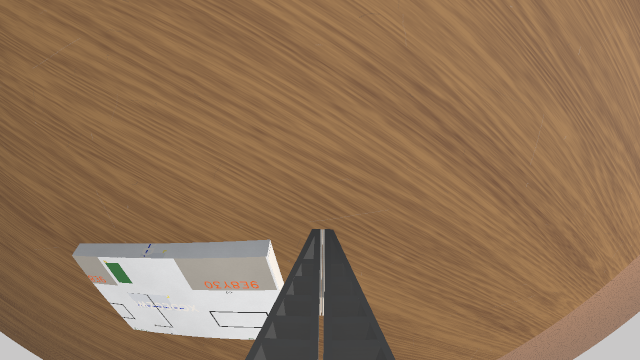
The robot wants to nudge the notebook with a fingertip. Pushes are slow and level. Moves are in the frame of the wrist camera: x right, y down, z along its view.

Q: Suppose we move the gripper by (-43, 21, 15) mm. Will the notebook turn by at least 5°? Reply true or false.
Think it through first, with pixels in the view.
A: The push goes from (322, 239) to (238, 271).
In the view, it goes mostly left.
The center of mass is at (183, 296).
The push's line passes through the center of mass.
Pushing left, through the center of mass, slides it with almost no turn.
Answer: false
